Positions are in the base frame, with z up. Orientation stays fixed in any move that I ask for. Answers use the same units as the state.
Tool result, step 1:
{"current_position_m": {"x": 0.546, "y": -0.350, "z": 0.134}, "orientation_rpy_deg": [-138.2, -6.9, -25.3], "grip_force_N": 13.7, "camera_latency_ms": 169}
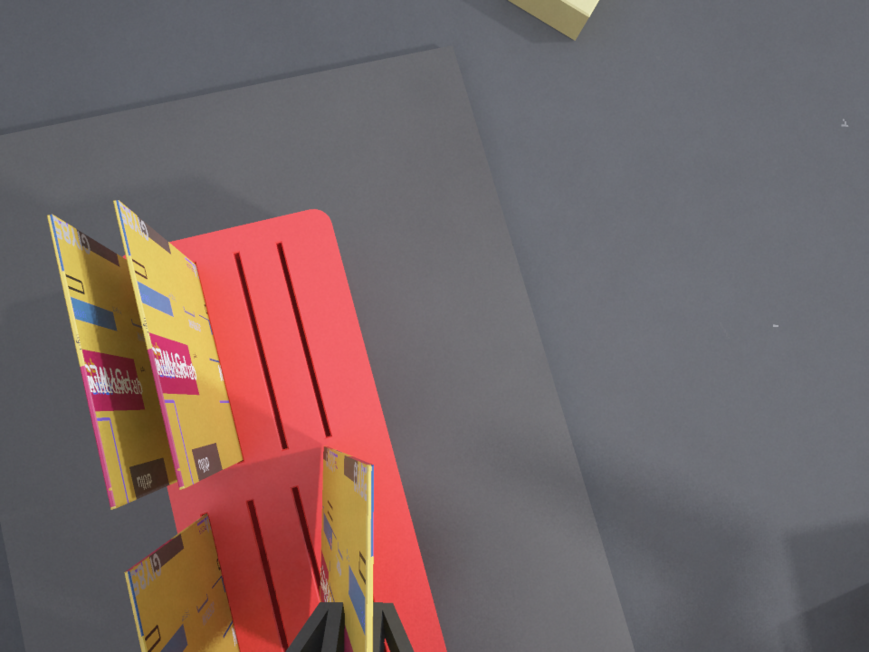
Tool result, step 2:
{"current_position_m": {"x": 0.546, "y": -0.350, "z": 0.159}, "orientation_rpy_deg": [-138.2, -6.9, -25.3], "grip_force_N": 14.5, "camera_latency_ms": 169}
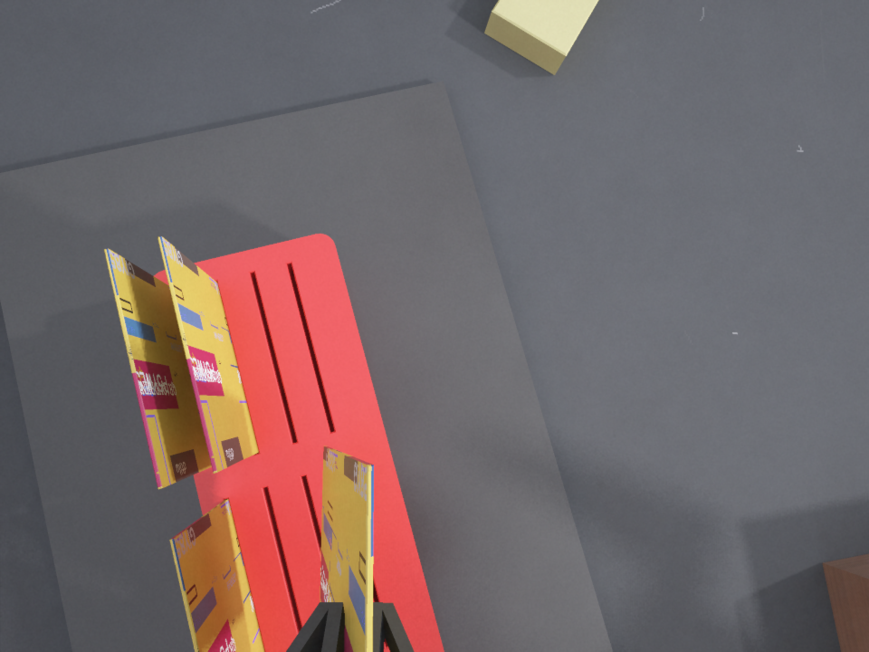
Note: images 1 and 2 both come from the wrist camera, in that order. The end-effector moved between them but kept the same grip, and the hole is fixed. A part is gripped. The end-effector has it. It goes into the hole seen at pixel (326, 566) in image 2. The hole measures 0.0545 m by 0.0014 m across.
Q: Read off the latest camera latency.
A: 169 ms
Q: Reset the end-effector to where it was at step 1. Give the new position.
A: {"x": 0.546, "y": -0.350, "z": 0.134}
